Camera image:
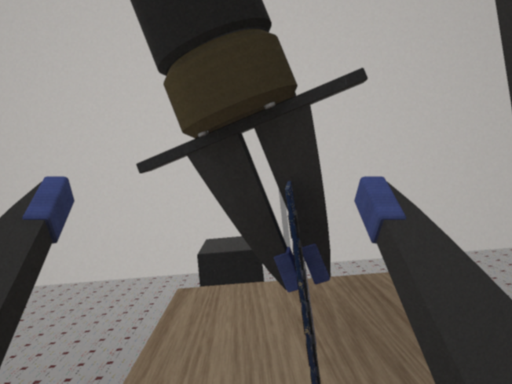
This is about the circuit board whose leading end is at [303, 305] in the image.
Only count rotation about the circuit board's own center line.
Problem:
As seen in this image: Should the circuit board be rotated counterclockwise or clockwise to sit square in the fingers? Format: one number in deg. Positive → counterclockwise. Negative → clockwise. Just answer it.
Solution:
14
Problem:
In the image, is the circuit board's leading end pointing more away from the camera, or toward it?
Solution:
toward
